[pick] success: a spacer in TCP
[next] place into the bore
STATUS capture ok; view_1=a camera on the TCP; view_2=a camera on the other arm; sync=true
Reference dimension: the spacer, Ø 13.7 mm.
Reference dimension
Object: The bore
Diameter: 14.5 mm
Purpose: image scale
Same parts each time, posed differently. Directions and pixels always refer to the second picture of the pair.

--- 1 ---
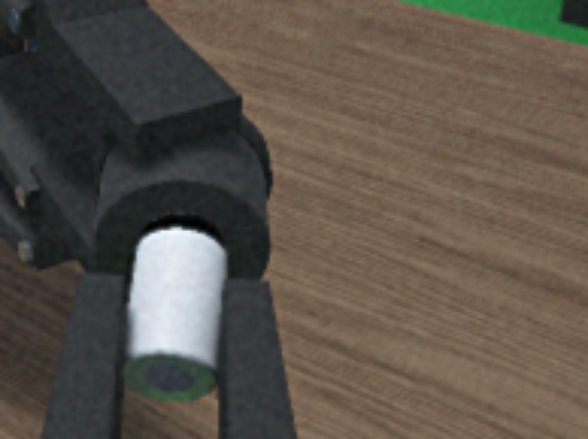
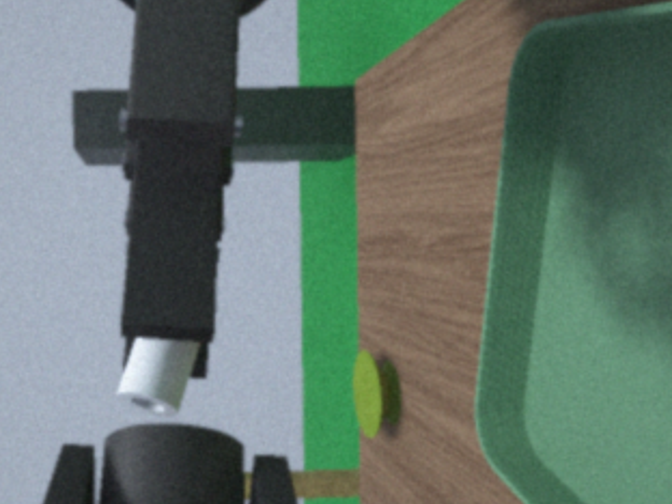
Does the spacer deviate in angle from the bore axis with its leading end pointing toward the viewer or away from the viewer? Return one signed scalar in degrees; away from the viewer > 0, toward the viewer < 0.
4
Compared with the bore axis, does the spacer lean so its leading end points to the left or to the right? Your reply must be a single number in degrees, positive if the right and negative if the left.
-14
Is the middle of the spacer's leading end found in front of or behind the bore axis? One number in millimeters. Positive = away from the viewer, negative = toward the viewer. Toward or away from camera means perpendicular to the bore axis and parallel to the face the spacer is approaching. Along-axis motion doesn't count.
0
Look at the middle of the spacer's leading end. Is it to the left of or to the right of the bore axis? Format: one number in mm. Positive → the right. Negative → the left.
-6
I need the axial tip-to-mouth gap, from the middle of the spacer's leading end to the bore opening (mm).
9 mm

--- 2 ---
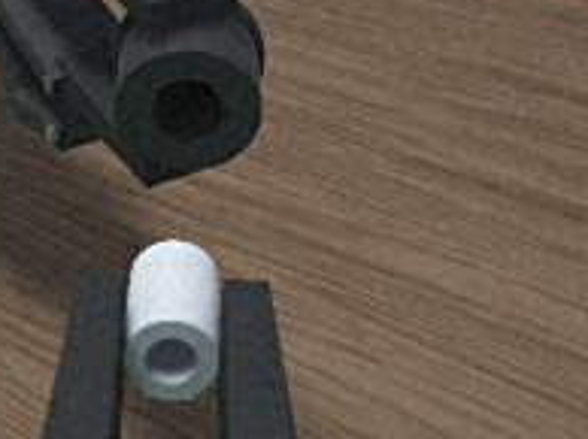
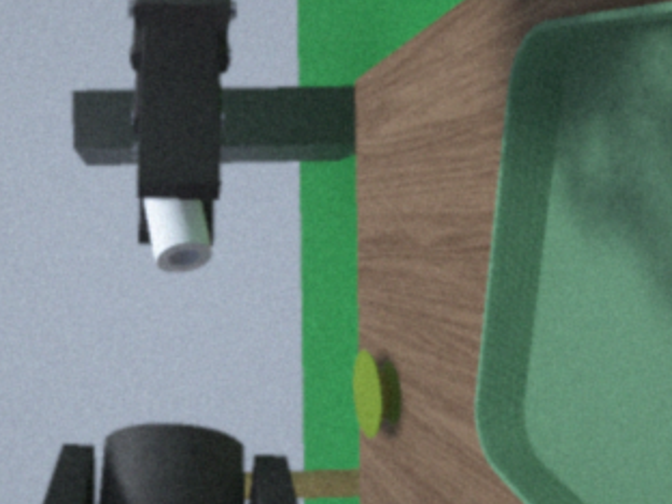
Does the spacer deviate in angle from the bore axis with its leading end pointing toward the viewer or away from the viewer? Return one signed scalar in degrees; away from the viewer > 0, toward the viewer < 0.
1
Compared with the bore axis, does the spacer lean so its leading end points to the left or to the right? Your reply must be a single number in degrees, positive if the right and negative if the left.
12
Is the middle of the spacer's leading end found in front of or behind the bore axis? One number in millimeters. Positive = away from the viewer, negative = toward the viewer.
-2
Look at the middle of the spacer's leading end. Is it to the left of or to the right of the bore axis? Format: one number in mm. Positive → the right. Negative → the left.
0
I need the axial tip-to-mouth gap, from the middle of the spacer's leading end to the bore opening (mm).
45 mm

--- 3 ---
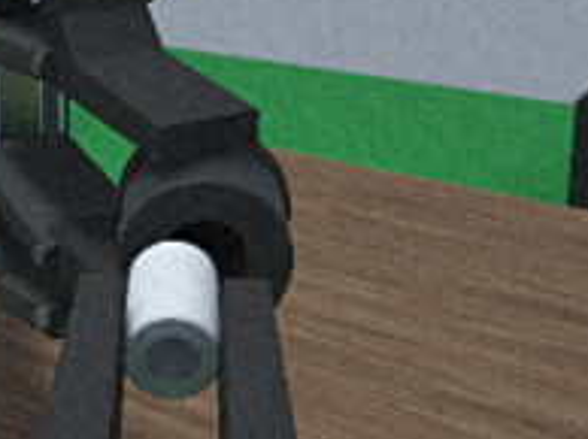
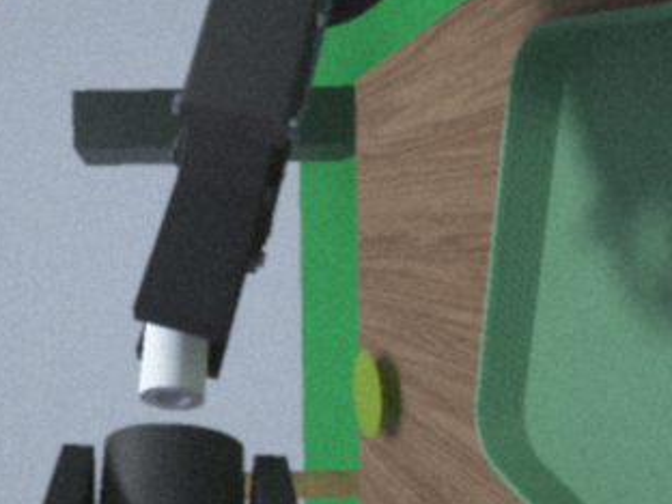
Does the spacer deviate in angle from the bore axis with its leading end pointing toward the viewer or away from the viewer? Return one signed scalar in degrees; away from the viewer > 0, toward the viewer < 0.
0
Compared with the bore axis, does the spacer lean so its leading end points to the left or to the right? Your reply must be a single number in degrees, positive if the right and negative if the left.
-1
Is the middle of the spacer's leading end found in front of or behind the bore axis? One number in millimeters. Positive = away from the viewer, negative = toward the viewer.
-5
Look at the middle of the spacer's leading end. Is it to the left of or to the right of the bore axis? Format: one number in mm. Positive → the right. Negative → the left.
-1
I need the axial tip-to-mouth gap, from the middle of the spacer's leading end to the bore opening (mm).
8 mm
